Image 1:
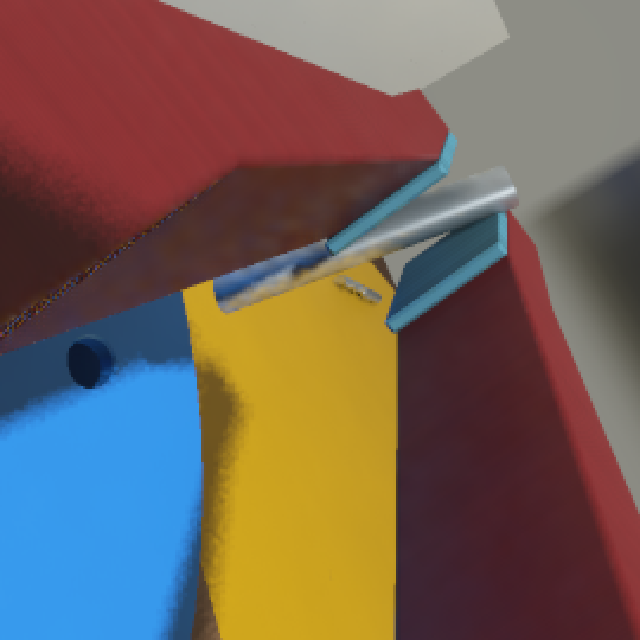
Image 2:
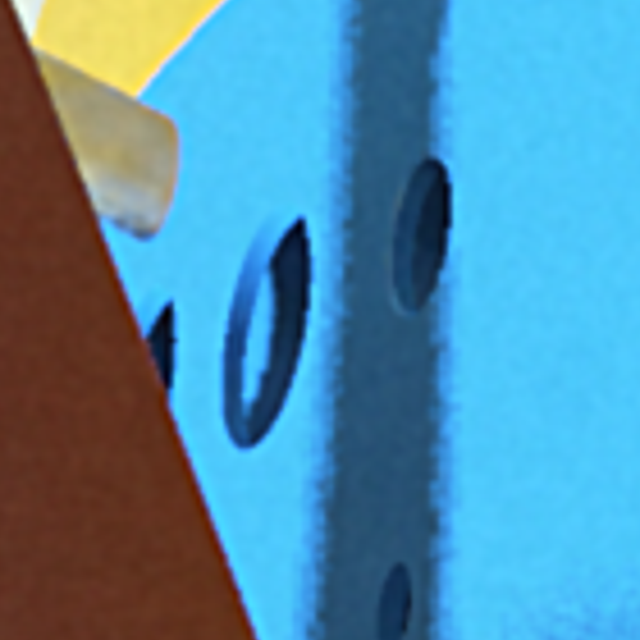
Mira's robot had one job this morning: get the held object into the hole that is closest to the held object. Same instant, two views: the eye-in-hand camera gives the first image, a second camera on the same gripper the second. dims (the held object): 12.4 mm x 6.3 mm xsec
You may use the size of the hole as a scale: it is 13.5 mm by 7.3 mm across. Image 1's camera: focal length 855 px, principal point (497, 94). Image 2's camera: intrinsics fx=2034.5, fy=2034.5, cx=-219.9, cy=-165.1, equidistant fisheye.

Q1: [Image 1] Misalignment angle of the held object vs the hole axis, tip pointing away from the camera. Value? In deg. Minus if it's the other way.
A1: -4
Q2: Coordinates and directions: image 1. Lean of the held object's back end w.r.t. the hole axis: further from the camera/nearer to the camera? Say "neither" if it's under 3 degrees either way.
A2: Further
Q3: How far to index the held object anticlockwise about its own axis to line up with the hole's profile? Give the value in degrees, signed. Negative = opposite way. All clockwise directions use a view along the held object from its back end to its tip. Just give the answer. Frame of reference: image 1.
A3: -17
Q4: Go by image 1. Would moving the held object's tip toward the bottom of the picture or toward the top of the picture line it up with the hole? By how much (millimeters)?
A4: 3 mm down
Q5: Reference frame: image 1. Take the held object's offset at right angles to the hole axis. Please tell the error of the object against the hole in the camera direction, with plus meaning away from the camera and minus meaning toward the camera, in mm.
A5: -3 mm
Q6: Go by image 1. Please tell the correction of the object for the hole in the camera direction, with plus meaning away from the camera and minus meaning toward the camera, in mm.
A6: +3 mm
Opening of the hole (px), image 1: (93, 361)
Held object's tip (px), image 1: (224, 289)
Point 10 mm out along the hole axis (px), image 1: (159, 337)
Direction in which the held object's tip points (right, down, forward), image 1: [-0.94, 0.33, -0.12]
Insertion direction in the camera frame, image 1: [-0.94, 0.34, -0.05]
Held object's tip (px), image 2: (155, 177)
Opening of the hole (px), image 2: (418, 231)
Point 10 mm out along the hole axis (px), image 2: (314, 184)
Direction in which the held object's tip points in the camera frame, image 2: [0.87, 0.47, 0.15]
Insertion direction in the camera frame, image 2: [0.89, 0.42, 0.19]
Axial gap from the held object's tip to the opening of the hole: 22 mm
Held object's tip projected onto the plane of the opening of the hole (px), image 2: (391, 280)
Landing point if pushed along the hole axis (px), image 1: (78, 343)
